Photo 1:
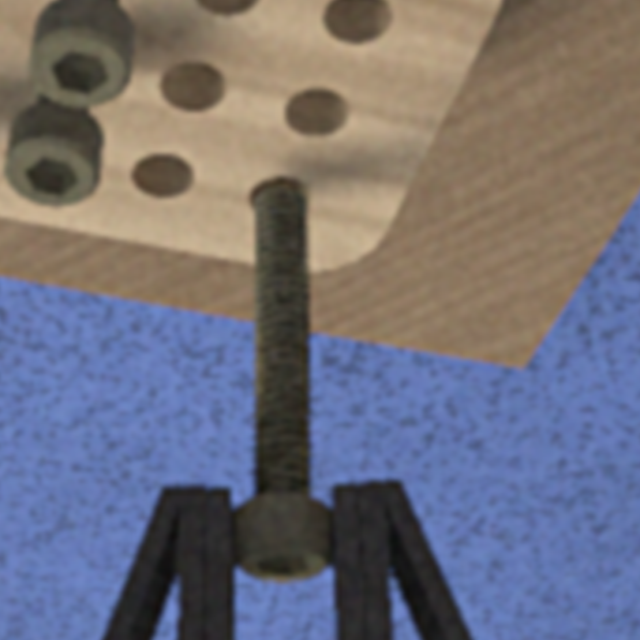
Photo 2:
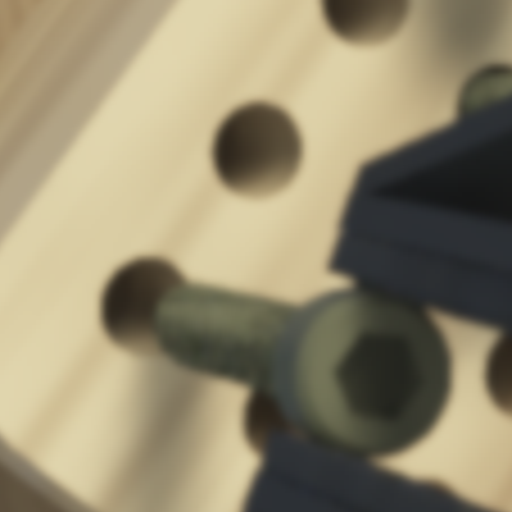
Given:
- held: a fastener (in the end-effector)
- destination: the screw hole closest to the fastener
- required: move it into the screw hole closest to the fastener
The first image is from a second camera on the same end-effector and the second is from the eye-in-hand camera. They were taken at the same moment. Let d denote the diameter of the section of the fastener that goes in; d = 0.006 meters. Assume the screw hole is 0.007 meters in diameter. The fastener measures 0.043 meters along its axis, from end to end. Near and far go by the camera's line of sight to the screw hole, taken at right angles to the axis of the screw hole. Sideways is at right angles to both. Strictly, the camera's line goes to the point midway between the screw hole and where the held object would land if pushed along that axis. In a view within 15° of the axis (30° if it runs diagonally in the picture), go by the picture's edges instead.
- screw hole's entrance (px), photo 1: [280, 198]
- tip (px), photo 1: [281, 200]
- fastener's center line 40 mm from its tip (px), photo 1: [283, 537]
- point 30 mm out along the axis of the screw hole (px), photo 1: [286, 416]
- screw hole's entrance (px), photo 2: [147, 306]
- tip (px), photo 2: [193, 324]
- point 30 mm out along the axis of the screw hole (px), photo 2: [309, 364]
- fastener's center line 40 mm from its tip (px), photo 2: [362, 371]
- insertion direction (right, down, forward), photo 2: [-0.34, 0.00, 0.94]
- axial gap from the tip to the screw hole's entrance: 2.8 mm
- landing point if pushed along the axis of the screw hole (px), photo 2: [179, 319]
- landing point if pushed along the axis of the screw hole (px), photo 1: [280, 182]

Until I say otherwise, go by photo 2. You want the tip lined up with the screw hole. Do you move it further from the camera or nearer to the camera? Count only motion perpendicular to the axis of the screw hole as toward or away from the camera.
nearer

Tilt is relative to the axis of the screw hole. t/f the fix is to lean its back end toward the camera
false

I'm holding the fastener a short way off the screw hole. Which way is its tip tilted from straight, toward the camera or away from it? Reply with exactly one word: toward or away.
away

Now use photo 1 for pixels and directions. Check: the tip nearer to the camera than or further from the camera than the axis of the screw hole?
nearer

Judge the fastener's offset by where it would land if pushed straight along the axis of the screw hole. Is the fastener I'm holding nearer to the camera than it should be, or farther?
It's nearer than it should be.
